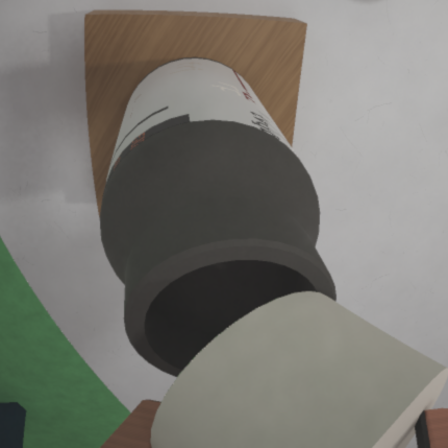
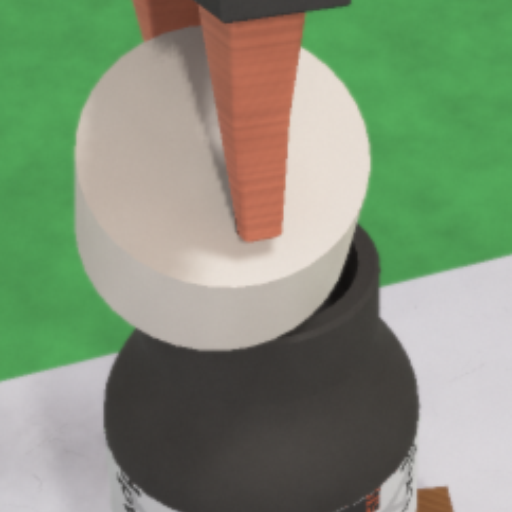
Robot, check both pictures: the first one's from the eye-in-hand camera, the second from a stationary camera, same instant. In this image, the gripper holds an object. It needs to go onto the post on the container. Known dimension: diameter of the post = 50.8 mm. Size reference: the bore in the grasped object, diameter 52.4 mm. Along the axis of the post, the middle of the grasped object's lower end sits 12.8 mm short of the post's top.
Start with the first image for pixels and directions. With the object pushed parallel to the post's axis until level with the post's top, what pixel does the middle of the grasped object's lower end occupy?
(243, 348)

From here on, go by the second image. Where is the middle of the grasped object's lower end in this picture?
(213, 223)

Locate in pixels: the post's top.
(258, 261)

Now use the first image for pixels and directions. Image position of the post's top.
(235, 327)

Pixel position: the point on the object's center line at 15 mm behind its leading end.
(305, 432)

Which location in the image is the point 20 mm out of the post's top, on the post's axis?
(255, 399)

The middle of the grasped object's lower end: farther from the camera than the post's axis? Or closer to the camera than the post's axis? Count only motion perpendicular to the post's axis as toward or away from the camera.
farther

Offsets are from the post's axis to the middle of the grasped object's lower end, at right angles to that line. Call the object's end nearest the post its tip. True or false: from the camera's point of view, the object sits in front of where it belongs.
False

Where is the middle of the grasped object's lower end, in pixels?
(256, 390)

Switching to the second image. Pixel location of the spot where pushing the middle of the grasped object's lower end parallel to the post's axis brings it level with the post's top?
(215, 272)

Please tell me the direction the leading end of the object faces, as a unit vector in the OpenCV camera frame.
[-0.14, 0.44, 0.89]

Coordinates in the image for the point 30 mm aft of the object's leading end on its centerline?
(223, 155)

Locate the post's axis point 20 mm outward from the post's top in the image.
(255, 184)

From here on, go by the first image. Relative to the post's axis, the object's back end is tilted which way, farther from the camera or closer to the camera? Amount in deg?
farther, 1°

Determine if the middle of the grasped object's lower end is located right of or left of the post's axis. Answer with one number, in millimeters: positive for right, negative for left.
0.7

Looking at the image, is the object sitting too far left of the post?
No
